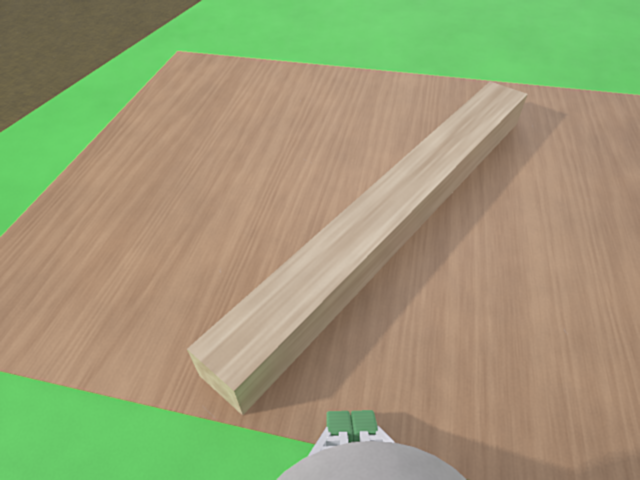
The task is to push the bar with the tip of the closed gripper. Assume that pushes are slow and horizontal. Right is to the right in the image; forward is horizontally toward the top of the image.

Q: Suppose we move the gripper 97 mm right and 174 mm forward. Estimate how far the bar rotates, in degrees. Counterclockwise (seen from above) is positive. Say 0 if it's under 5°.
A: 0
